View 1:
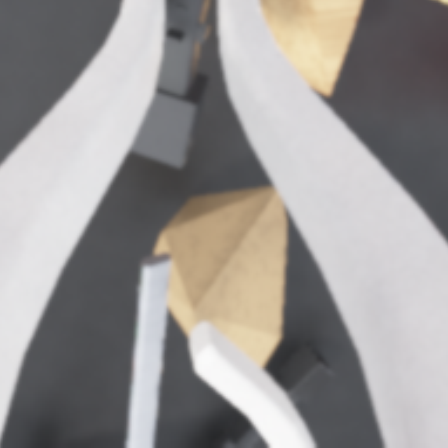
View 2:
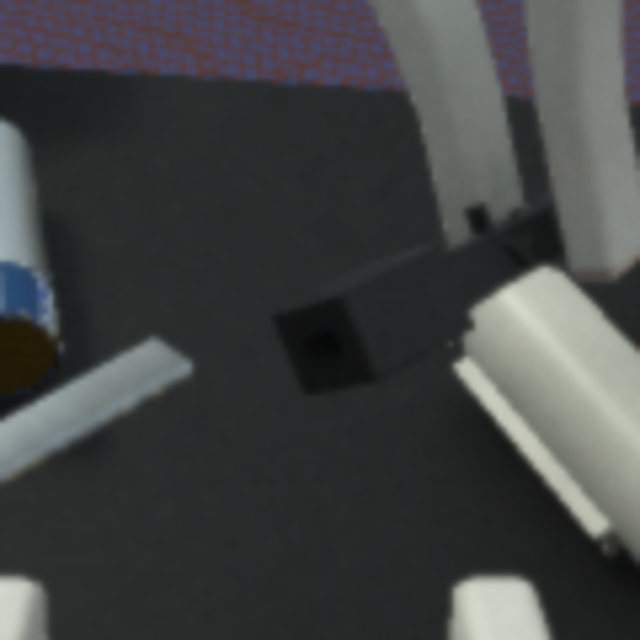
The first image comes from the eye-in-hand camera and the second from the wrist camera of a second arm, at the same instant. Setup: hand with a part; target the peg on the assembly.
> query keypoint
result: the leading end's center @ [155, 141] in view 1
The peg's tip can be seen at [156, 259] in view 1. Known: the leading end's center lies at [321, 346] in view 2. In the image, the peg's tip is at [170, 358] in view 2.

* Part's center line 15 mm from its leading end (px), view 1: [171, 69]
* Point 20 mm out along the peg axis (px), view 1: [165, 166]
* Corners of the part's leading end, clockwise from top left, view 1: [131, 115], [195, 137], [181, 170], [113, 146]
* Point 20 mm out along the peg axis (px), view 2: [326, 271]
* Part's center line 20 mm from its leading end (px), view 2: [469, 270]
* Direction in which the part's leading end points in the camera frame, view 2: [-0.75, 0.38, -0.54]
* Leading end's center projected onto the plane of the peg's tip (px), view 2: [178, 432]
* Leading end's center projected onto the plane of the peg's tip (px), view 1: [148, 226]

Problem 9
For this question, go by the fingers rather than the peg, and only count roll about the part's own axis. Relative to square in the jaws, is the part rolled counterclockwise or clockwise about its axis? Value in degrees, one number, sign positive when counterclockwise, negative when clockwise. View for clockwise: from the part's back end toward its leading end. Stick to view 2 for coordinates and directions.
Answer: -15

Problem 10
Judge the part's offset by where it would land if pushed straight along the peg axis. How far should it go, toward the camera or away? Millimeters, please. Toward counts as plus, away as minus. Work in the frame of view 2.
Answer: +4.6 mm

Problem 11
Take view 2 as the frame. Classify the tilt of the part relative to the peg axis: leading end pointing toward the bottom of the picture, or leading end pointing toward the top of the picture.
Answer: Up

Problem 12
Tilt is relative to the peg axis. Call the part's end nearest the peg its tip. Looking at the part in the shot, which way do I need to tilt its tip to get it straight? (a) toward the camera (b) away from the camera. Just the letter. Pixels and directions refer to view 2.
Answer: a

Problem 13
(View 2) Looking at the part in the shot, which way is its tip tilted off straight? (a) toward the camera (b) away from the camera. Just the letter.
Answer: b

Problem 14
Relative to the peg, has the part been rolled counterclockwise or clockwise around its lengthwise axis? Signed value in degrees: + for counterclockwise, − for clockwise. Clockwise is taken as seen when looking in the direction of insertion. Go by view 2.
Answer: -41

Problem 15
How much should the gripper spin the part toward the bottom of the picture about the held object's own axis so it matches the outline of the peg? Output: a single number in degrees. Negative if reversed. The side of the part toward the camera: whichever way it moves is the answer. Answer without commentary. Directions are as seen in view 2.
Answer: 41

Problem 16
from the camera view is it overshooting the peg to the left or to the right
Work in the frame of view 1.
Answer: to the left

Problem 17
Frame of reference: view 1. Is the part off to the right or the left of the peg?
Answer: It's off to the left.
